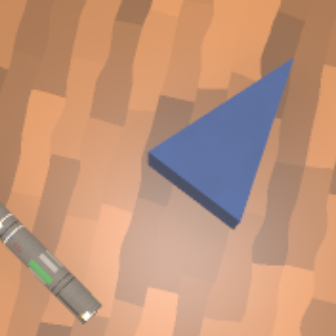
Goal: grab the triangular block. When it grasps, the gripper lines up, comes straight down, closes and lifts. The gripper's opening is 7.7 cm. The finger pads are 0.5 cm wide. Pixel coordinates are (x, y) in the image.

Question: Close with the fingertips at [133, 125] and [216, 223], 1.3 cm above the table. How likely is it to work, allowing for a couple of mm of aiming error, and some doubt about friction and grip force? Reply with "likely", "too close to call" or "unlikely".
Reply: too close to call
